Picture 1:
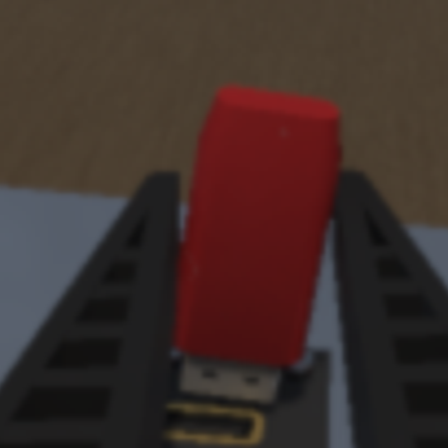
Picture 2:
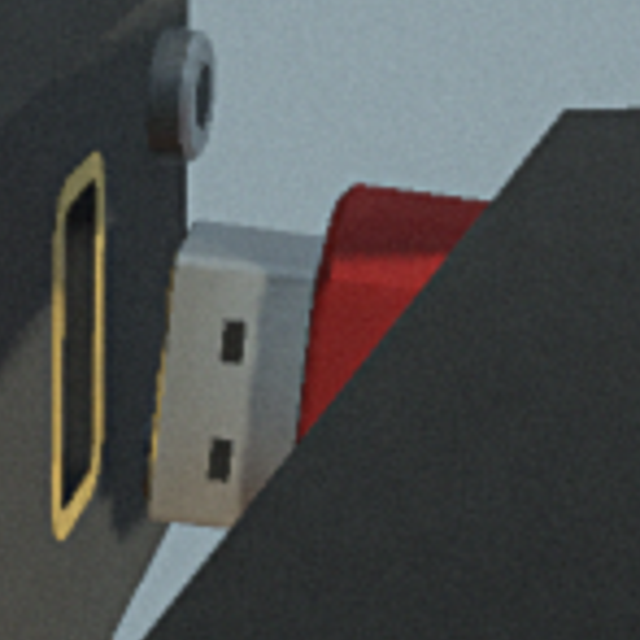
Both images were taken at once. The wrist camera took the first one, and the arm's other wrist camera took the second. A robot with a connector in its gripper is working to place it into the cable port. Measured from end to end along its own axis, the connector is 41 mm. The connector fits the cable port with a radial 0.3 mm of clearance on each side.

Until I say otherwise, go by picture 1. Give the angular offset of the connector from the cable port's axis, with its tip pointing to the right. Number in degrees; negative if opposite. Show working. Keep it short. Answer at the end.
Tip at (227, 387)
30 mm back along its center line: (264, 180)
If it were straight, that would be at (240, 178)
The difference has a component of 23.9 px to the right
At about 7.91 px/mm, that's 23.9 / 7.91 = 3.0 mm
Its tail end leans asin(3.0 / 30) = 6° that way, so its tip points to the left
Answer: -6
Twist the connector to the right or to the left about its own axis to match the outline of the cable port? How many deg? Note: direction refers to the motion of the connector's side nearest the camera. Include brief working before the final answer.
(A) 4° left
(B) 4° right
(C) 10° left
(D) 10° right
Across its tip, its midline runs from (180, 381) to (274, 394)
Matched to the cable port, that would run from (181, 379) to (274, 396)
So it's rolled about 4° to the right
Answer: A
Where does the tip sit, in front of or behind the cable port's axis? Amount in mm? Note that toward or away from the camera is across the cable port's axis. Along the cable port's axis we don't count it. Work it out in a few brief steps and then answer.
Picture 1: tip at (227, 387), cable port at (203, 423)
Picture 2: tip at (169, 367), cable port at (78, 342)
Let g be the gap along the axis, d the offset away from picture 1's camera, and s the offset to the right in picture 1
s ≈ 2.8 mm
In picture 1 it looks 4.5 mm out along the axis: 0.82 g + 0.57 d - 0.01 s = 4.5
In picture 2 it looks 4.0 mm out along the axis: 0.97 g + 0.22 d + 0.11 s = 4.0
Solving: g = 3.0 mm, d = 3.7 mm
Answer: behind, 3.7 mm
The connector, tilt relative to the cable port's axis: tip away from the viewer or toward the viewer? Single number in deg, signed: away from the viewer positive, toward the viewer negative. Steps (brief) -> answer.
If it were straight, the connector would be seen about 57° from end-on
It's seen about 57° from end-on
Its tail end leans 57 - 57 = 0°
Answer: 0
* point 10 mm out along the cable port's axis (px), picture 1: (207, 354)
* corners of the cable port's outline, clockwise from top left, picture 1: (156, 407), (255, 416), (252, 440), (151, 431)
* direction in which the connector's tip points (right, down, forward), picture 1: [-0.16, 0.96, 0.24]
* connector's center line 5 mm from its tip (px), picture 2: (282, 382)
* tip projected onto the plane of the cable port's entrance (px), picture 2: (102, 365)
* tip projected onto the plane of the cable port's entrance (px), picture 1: (226, 407)
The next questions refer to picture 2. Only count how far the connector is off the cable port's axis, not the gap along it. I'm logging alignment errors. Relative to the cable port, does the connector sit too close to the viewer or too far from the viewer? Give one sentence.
It sits too far from the viewer.
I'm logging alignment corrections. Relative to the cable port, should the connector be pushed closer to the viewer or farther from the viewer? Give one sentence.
It should be pushed closer to the viewer.
